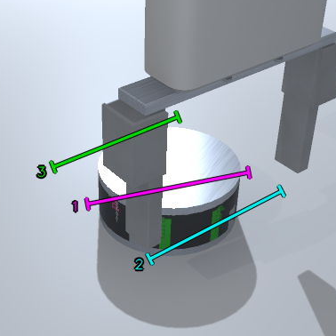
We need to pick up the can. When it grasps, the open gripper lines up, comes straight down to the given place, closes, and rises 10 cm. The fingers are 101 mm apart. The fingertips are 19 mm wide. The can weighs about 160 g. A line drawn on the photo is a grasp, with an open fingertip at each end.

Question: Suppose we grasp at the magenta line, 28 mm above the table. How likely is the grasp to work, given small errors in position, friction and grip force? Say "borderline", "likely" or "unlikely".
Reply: likely
